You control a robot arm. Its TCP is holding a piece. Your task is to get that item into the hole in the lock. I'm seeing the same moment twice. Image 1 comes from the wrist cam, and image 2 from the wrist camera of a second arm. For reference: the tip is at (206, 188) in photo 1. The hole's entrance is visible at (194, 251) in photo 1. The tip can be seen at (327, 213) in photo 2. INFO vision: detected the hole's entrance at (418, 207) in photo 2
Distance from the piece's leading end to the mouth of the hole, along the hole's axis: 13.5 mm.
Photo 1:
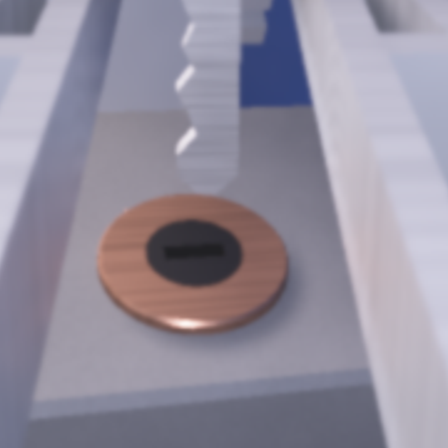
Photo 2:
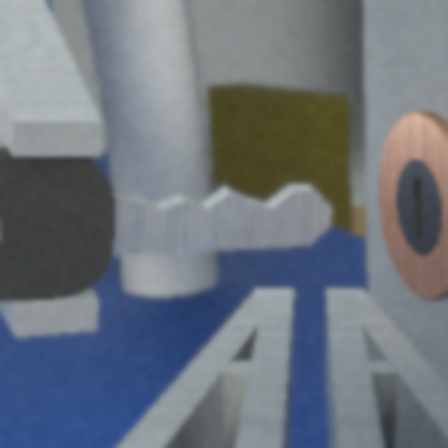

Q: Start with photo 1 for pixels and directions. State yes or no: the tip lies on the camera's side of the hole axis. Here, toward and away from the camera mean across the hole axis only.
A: Yes

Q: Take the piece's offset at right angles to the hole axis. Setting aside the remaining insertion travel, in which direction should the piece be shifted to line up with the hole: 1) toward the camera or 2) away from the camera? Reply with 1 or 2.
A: 2

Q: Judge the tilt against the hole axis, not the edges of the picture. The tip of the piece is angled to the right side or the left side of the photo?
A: It is angled to the right side.

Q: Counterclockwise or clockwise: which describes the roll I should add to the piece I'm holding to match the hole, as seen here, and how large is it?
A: Counterclockwise, 10°.

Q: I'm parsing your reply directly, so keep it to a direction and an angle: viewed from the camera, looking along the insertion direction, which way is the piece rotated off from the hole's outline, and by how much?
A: clockwise 10°

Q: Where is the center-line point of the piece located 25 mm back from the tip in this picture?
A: (207, 26)

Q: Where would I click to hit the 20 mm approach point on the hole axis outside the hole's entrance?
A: (204, 134)

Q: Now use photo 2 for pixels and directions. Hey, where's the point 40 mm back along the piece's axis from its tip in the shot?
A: (50, 224)

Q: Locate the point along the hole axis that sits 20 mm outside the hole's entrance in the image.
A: (295, 221)

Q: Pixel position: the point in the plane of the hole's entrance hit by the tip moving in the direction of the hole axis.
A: (407, 205)

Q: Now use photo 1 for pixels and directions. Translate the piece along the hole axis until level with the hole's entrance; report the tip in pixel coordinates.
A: (199, 267)
